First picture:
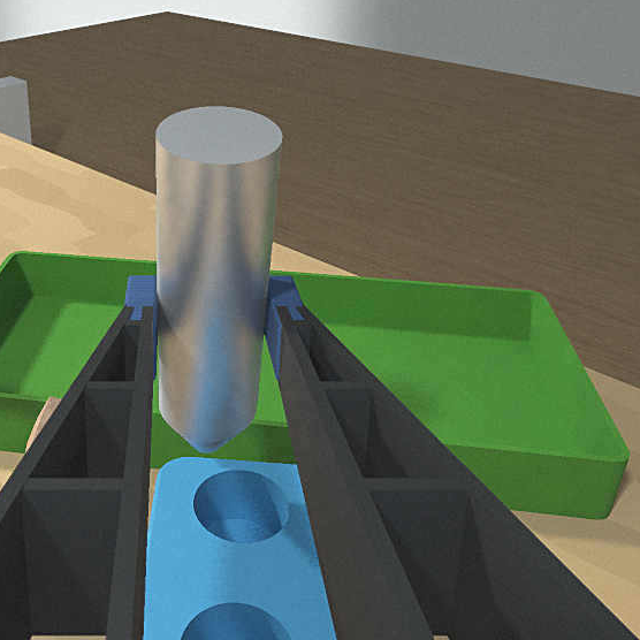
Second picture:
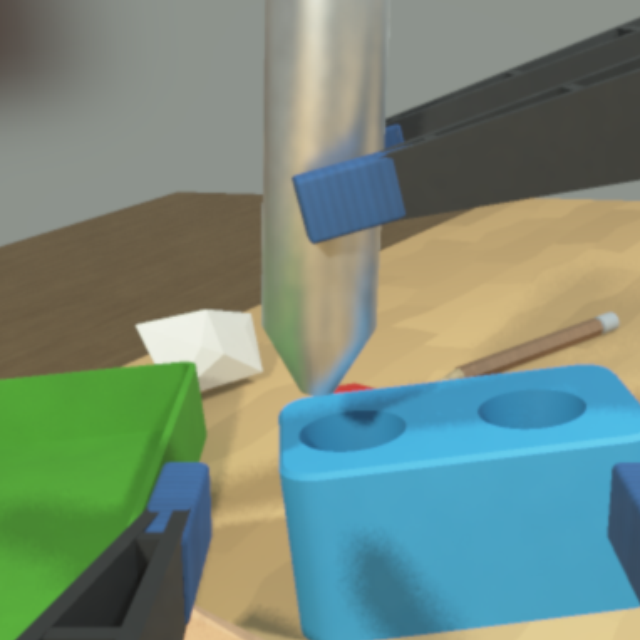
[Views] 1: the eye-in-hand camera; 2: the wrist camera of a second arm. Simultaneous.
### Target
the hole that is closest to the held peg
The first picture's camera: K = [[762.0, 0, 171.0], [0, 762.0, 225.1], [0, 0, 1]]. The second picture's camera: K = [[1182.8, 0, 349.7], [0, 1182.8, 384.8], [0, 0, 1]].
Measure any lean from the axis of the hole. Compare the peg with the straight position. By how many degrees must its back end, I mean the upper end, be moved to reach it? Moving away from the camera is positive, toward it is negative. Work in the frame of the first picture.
+8°

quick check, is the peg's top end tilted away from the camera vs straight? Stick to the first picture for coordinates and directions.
no

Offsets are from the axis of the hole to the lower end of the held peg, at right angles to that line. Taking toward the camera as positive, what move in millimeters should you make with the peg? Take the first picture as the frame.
7.5 mm

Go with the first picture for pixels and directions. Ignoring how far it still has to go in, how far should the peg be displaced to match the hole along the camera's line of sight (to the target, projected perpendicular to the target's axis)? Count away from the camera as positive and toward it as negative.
-7.5 mm
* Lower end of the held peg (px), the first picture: (206, 441)
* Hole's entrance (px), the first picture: (241, 504)
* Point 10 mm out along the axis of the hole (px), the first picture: (242, 477)
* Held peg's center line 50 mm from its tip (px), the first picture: (211, 303)
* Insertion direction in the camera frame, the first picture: [0.00, 0.90, 0.43]
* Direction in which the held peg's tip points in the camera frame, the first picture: [0.00, 0.83, 0.56]
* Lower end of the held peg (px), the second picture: (317, 390)
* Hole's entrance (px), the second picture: (352, 430)
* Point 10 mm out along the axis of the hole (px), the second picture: (348, 392)
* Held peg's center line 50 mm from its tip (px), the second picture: (323, 176)
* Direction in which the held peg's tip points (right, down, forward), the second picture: [-0.03, 0.95, 0.32]
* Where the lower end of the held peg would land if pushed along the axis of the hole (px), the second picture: (324, 450)
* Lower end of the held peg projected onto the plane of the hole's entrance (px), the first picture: (204, 482)

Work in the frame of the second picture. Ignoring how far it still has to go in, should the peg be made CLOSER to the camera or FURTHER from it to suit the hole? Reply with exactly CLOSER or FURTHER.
FURTHER

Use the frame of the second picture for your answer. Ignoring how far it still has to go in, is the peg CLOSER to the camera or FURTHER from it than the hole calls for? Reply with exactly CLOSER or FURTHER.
CLOSER
